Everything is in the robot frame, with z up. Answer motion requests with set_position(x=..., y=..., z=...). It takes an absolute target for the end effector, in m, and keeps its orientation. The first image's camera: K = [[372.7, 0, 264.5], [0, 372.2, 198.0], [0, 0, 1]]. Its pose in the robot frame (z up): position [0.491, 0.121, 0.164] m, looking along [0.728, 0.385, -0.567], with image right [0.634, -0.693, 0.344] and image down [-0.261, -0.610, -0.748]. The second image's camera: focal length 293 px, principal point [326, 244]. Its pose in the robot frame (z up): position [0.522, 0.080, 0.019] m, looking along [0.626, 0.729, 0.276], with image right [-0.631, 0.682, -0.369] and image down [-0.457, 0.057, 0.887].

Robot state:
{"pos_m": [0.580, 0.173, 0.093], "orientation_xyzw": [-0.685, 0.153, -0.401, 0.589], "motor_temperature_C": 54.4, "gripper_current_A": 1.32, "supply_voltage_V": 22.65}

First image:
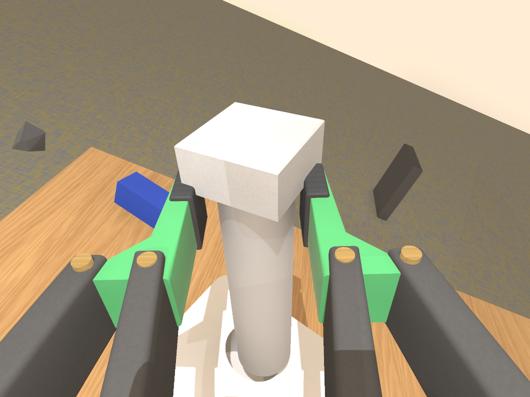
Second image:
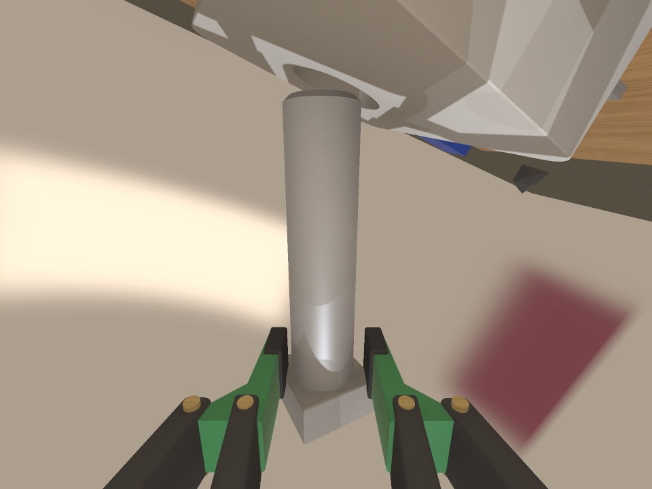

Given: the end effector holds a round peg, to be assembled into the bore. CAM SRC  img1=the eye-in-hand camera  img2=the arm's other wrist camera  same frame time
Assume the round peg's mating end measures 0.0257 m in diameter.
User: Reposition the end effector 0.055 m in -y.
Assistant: set_position(x=0.580, y=0.118, z=0.093)
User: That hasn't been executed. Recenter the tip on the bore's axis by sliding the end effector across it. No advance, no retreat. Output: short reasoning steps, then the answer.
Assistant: Now at [0.580, 0.173, 0.093]
Move by [-0.001, 0.004, 0.000]
x: 0.580 - 0.001 = 0.579
y: 0.173 + 0.004 = 0.177
z: 0.093 + 0.000 = 0.093
=> set_position(x=0.579, y=0.177, z=0.093)
